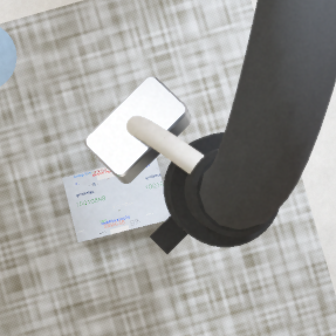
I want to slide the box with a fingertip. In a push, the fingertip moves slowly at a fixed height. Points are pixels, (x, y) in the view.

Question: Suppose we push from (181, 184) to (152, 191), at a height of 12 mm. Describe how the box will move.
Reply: It slides along with almost no turn.
